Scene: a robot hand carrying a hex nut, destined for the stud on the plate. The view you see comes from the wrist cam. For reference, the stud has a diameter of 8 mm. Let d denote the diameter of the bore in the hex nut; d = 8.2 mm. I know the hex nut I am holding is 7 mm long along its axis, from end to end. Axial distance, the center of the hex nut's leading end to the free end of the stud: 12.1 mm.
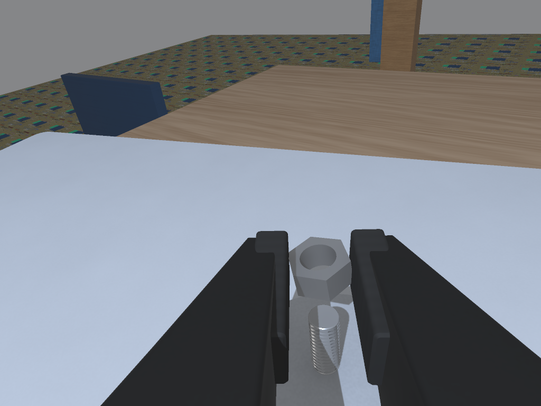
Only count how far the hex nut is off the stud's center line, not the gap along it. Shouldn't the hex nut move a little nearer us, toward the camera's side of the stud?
Yes

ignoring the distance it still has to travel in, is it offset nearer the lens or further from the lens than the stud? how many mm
further from the lens, 1 mm

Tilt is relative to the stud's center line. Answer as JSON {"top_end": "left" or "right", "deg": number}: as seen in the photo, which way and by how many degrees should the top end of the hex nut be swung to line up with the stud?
{"top_end": "right", "deg": 6}

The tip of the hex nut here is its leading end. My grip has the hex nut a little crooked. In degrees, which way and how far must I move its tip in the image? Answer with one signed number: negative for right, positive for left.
6°

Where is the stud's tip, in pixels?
(323, 316)

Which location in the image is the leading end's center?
(321, 278)

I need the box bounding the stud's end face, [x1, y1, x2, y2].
[308, 304, 339, 329]

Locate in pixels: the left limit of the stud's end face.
(308, 316)

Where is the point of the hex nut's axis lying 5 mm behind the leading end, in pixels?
(318, 262)

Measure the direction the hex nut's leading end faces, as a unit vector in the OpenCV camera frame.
[0.21, 0.81, 0.55]

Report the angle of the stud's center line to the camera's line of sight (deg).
40

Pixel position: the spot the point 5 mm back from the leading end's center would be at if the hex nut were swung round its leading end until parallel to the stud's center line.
(321, 262)

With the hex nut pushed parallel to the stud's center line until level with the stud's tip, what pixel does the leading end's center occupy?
(323, 312)
